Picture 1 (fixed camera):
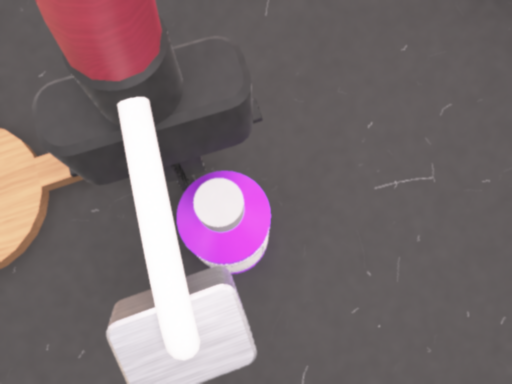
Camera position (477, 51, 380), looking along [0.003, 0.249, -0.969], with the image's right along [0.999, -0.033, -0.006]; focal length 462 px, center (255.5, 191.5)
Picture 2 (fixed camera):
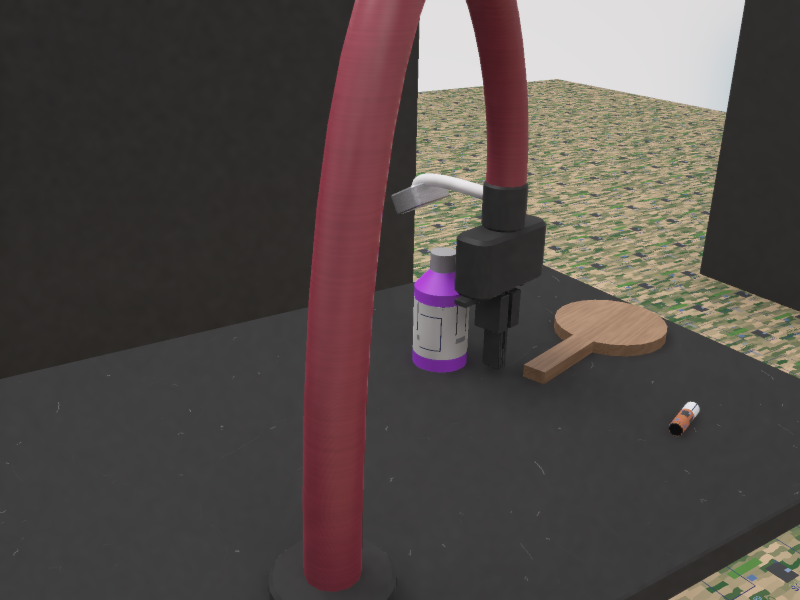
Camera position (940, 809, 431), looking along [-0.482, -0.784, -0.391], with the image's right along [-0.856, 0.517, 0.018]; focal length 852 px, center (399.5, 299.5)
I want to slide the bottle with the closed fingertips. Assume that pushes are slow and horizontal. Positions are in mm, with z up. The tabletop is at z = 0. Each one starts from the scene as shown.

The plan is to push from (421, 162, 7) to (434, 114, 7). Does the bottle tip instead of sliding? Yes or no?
No

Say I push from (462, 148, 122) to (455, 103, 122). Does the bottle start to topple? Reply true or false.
true
